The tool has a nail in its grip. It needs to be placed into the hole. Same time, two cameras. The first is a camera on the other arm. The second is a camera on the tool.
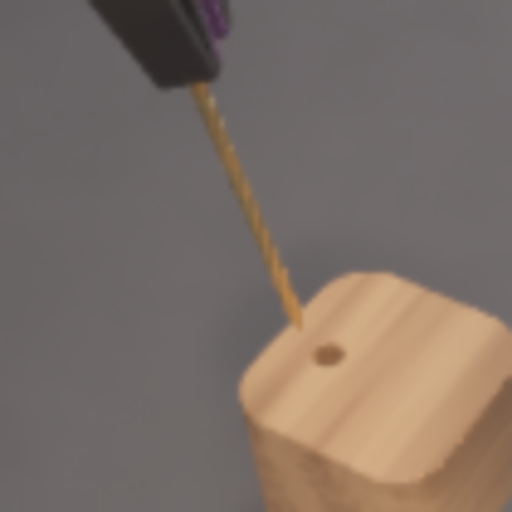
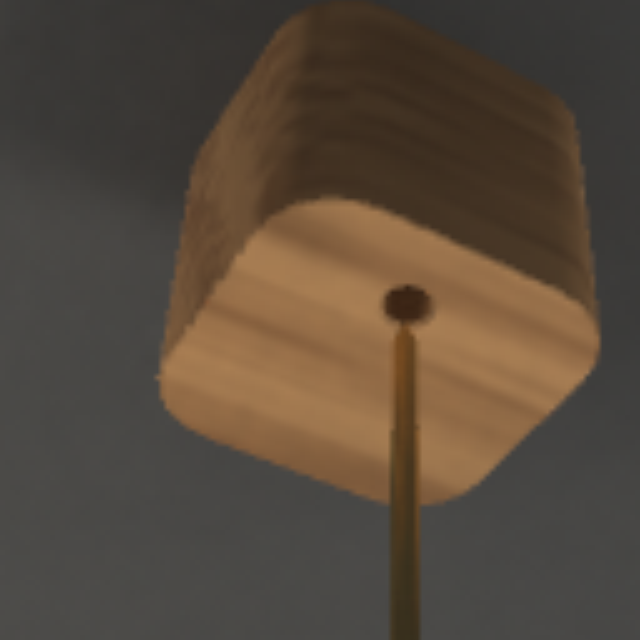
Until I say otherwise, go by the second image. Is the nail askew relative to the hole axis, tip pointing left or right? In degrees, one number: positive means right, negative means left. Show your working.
Tip at (405, 323)
30 mm back along its center line: (405, 515)
If it were straight, that would be at (401, 557)
The difference has a component of 2.6 px right
At about 11.28 px/mm, that's 2.6 / 11.28 = 0.2 mm
Its back end leans asin(0.2 / 30) = 0° that way
Answer: 0
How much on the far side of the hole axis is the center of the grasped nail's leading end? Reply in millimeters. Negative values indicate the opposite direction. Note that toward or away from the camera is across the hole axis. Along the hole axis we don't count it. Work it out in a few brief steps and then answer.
The second image: tip at (405, 323), hole at (407, 307)
The first image: tip at (301, 329), hole at (328, 353)
Let g be the gap along the axis, d the offset away from the second image's camera, and s the offset to the right in the second image
s ≈ -0.2 mm
In the second image it looks 1.7 mm out along the axis: 0.69 g + 0.72 d = 1.7
In the first image it looks -4.0 mm across the axis (right is positive): 0.98 d + 0.18 s = -4.0
Solving: g = 6.7 mm, d = -4.0 mm
Answer: -4.0
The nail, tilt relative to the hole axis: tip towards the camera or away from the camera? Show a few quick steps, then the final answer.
If it were straight, the nail would be seen about 44° from end-on
It's seen about 34° from end-on
Its back end leans 44 - 34 = 10° towards the camera, so its tip points away from the camera
Answer: away
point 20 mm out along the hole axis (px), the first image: (317, 274)
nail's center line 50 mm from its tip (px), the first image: (204, 103)
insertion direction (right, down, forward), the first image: [0.01, 0.70, 0.71]
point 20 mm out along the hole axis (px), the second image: (405, 447)
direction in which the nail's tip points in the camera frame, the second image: [0.00, -0.73, 0.68]
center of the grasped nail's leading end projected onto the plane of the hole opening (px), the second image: (405, 279)
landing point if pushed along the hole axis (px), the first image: (305, 354)
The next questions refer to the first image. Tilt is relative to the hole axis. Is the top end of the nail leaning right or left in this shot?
Left.
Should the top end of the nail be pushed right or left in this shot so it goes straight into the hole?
Right.
